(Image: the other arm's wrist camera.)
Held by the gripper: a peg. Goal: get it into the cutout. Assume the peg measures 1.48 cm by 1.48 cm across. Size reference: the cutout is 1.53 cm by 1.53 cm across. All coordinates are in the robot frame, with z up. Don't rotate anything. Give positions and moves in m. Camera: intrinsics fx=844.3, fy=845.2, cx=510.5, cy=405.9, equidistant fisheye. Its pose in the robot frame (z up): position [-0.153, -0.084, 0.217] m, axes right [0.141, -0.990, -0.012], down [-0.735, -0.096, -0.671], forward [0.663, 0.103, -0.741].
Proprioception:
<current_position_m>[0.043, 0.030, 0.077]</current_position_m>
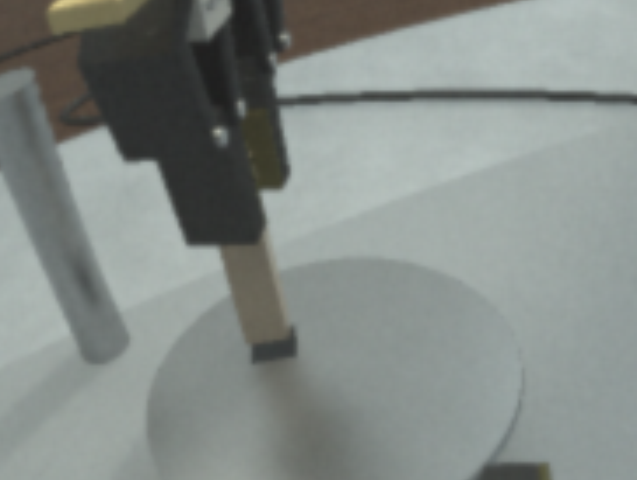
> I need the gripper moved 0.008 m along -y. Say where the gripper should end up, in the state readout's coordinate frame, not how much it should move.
[0.043, 0.022, 0.077]
